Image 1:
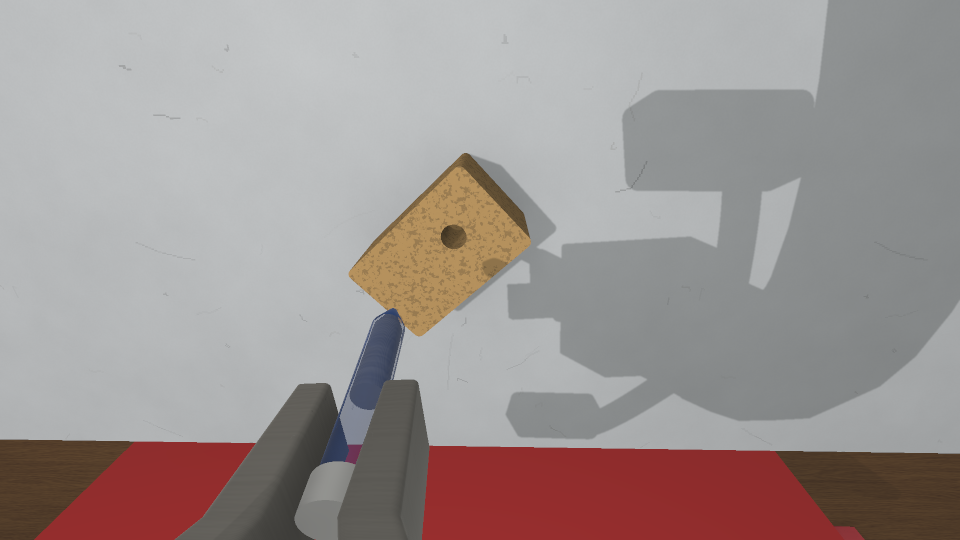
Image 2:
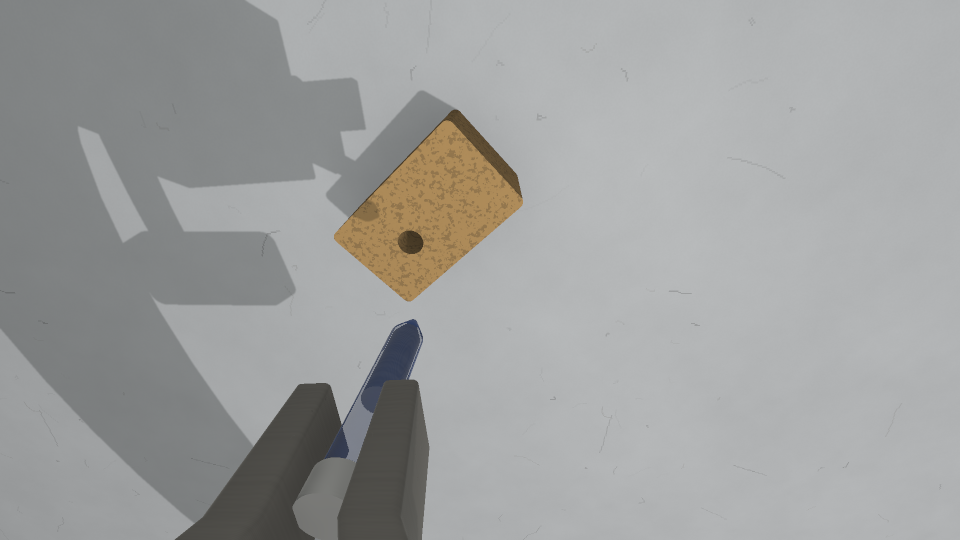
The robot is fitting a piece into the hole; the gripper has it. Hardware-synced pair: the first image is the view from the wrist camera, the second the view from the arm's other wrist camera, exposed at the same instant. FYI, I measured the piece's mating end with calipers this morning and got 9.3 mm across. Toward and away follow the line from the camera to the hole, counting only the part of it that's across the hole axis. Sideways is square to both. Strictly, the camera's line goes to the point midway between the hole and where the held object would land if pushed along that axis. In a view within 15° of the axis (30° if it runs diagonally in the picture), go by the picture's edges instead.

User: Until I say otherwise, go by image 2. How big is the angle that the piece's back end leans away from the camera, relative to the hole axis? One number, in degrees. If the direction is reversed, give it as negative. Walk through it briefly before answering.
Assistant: If it were straight, the piece would be seen about 35° from end-on
It's seen about 33° from end-on
Its back end leans 35 - 33 = 2° nearer to the camera, so its tip points further from the camera
=> -2
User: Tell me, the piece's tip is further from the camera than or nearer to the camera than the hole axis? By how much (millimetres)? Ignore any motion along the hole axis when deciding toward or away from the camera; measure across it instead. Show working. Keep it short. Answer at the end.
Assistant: Image 2: tip at (413, 322), hole at (410, 242)
Image 1: tip at (393, 311), hole at (453, 237)
Let g be the gap along the axis, d the offset away from image 2's camera, and s the offset to the right in image 2
s ≈ 10.8 mm
In image 2 it looks 21.5 mm out along the axis: 0.43 g + 0.9 d - 0.06 s = 21.5
In image 1 it looks 25.9 mm out along the axis: 0.33 g - 0.94 d - 0.1 s = 25.9
Solving: g = 64.3 mm, d = -6.1 mm
=> Nearer, 6.1 mm
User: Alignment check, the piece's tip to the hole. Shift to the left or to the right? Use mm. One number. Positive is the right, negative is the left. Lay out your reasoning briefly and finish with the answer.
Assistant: Tip at (413, 322), hole at (410, 242)
Gap along the axis ≈ 64.3 mm
Pushed straight in, it lands at (438, 239)
Its miss has a component of 24.9 px to the right
Scale that way ≈ 2.31 px/mm
Offset = 24.9 / 2.31 = 10.8 mm
=> -10.8
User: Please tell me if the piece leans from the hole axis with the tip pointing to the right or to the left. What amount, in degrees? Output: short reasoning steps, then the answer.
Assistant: Tip at (413, 322)
50 mm back along its center line: (353, 456)
If it were straight, that would be at (369, 469)
The difference has a component of 19.8 px to the left
At about 5.32 px/mm, that's 19.8 / 5.32 = 3.7 mm
Its back end leans asin(3.7 / 50) = 4° that way, so its tip points to the right
=> Right, 4°
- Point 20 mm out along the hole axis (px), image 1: (449, 253)
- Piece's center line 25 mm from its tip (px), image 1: (376, 367)
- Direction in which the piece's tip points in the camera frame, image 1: [-0.02, -0.46, 0.89]
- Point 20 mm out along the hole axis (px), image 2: (401, 262)
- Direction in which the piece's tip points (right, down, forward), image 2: [0.08, -0.39, 0.92]
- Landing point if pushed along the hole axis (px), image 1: (425, 239)
